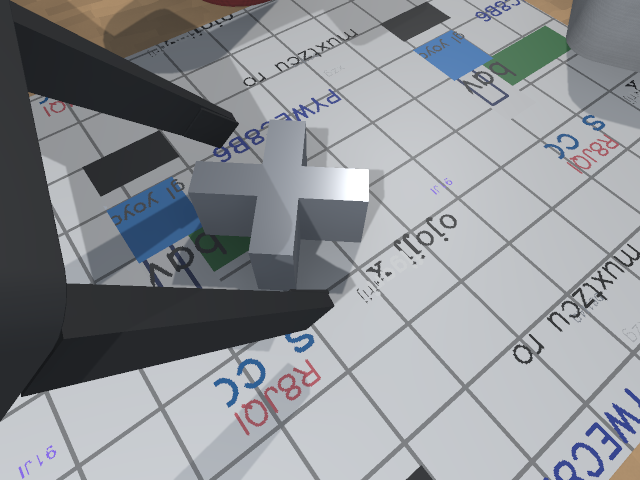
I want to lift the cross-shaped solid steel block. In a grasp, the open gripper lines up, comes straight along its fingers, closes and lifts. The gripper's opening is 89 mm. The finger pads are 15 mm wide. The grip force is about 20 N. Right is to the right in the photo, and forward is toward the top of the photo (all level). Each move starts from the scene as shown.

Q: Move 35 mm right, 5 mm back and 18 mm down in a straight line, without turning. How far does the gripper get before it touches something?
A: About 16 mm

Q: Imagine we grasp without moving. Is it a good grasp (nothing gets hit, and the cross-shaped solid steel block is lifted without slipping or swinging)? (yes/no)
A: yes

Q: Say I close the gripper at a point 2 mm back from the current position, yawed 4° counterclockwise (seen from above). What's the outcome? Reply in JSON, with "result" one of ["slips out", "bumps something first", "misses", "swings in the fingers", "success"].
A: {"result": "success"}

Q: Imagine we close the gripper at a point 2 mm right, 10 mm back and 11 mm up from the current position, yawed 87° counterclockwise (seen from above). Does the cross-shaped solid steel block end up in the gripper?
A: No.

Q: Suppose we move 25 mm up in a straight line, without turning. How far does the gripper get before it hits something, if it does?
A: All the way

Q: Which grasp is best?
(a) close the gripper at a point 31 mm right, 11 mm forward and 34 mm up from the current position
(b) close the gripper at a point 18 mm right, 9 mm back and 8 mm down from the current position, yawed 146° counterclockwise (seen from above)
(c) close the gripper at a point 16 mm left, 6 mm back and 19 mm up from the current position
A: (b)
